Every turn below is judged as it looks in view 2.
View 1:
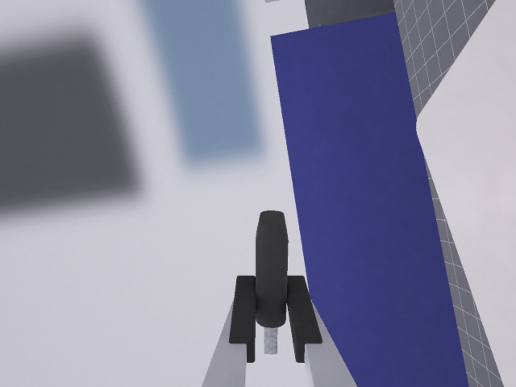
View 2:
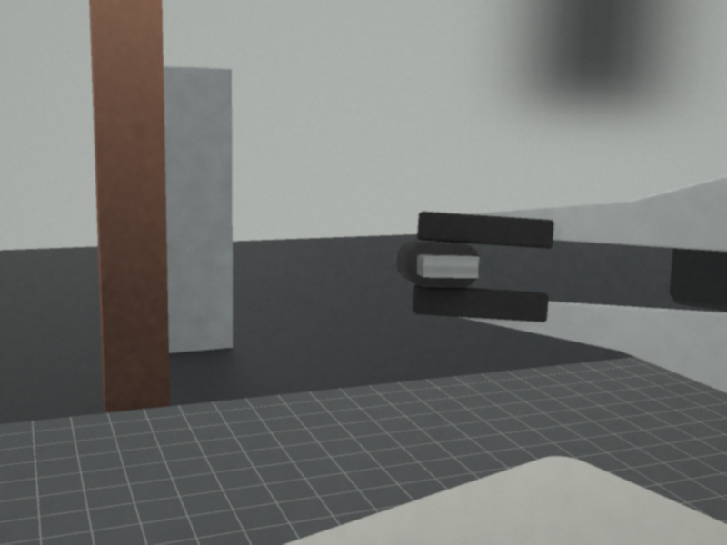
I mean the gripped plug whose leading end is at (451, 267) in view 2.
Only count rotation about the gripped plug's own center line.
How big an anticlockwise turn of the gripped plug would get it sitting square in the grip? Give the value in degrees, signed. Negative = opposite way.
-3
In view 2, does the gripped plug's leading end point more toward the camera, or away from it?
toward
